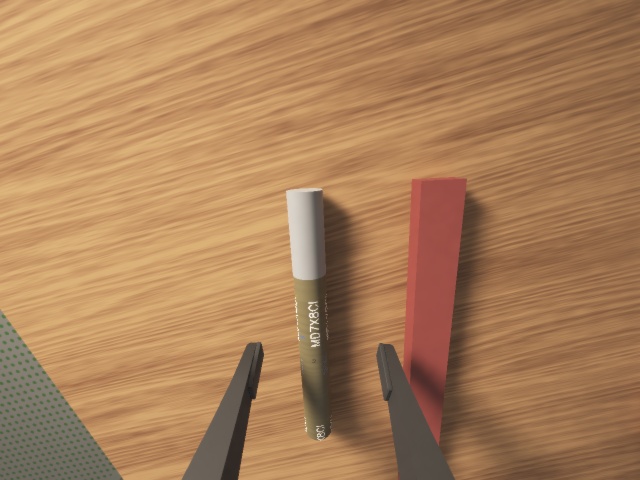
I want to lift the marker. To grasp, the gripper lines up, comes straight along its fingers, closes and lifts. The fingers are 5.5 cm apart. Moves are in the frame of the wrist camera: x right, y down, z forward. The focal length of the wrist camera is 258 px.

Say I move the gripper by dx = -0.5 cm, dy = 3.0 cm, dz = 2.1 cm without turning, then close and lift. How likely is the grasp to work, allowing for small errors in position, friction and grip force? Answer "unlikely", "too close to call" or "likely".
likely

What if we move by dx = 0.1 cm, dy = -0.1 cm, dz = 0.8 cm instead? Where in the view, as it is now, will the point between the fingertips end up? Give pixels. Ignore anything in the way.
(321, 340)

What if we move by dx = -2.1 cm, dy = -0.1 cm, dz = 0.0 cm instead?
(276, 347)

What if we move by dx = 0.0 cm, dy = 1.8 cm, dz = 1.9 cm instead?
(320, 366)
